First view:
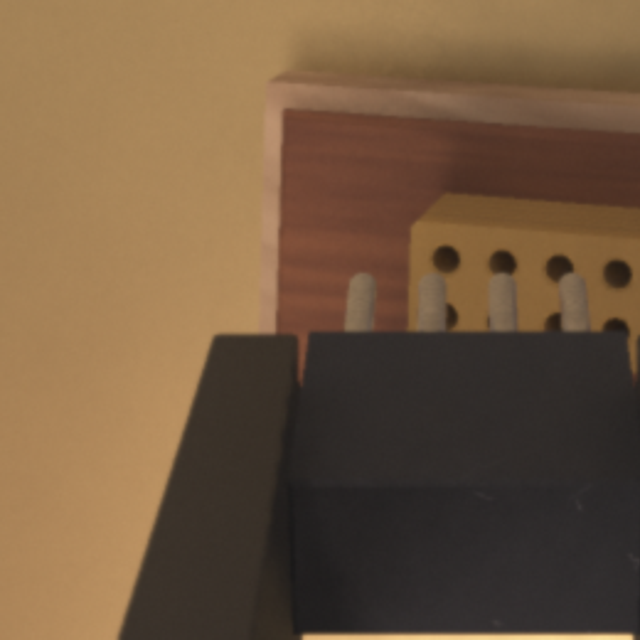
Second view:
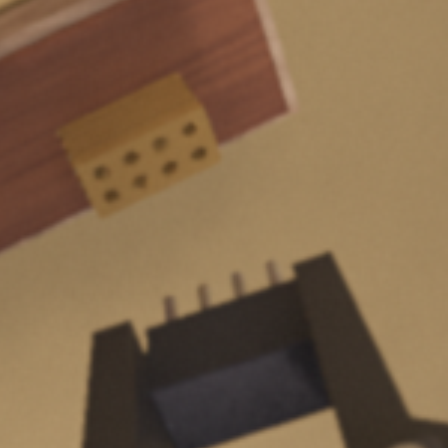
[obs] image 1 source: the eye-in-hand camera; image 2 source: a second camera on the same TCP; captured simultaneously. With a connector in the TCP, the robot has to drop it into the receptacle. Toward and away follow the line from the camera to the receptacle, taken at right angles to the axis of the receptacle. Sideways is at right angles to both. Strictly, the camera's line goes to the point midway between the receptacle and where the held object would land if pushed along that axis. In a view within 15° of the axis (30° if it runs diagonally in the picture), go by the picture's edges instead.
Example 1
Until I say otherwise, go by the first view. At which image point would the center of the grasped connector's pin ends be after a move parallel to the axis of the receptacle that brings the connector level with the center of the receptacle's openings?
(532, 226)

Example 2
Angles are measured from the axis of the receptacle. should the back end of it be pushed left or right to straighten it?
left

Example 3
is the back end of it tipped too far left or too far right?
right

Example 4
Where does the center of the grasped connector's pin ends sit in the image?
(467, 315)

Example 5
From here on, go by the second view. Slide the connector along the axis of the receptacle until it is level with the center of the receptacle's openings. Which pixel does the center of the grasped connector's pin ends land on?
(162, 192)

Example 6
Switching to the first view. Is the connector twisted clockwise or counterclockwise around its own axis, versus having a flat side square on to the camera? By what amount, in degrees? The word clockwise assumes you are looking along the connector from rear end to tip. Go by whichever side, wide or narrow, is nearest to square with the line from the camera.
0 degrees

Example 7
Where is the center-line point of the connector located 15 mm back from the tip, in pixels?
(467, 444)

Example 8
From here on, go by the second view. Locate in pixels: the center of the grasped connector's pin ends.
(226, 298)

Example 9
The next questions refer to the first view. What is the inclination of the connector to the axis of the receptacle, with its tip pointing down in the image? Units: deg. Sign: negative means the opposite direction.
-16

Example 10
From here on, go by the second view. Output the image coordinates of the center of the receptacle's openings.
(151, 164)

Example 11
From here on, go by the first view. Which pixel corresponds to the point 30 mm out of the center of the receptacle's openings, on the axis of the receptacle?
(456, 410)

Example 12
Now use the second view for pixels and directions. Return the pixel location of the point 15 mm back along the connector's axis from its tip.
(236, 353)

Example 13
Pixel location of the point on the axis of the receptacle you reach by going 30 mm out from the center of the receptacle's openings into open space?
(222, 280)

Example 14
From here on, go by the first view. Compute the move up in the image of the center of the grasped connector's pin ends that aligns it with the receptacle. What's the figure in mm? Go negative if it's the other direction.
-6.1

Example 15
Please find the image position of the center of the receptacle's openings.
(529, 296)
